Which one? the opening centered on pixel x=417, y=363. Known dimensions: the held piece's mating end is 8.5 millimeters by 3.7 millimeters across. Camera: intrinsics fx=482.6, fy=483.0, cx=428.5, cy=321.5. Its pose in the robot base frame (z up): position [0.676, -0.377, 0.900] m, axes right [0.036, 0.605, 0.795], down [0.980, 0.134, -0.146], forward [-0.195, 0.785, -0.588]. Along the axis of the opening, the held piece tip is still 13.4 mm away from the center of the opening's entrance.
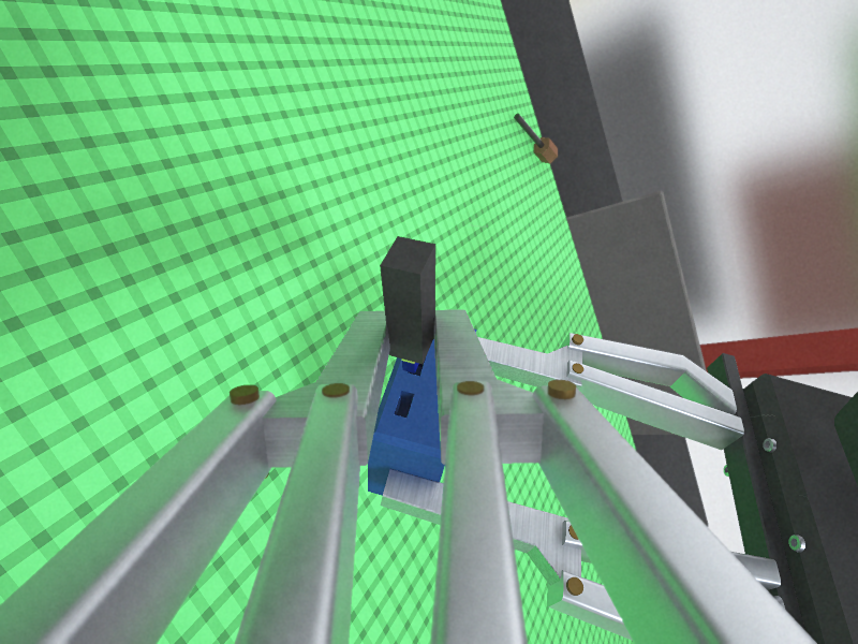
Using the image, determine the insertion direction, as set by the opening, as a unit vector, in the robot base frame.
[0.48, 0.62, -0.62]
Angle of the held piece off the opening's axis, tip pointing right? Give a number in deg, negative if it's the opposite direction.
+6
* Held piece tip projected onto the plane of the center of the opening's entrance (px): [410, 386]
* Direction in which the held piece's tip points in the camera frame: [0.01, 0.67, 0.74]
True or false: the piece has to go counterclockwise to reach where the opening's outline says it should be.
True.
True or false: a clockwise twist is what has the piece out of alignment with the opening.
True
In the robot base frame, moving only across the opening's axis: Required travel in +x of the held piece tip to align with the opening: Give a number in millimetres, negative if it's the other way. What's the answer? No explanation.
-8
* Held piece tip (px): [413, 361]
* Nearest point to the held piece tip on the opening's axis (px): [420, 338]
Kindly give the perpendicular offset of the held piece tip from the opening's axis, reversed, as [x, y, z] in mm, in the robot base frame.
[-7.6, 4.9, -1.0]
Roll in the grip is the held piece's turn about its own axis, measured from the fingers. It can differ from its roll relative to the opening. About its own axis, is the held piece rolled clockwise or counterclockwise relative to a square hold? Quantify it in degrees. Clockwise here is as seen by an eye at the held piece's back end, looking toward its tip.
Clockwise, 19°
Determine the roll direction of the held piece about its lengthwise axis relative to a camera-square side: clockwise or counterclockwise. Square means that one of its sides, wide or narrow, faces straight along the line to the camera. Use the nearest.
Clockwise
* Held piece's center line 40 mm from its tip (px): [408, 256]
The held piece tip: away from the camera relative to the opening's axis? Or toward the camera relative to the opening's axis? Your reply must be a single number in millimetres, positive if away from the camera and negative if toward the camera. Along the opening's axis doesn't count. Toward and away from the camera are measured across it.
-9
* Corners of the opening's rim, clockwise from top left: [414, 351], [426, 354], [419, 375], [407, 372]
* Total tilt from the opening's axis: 6°
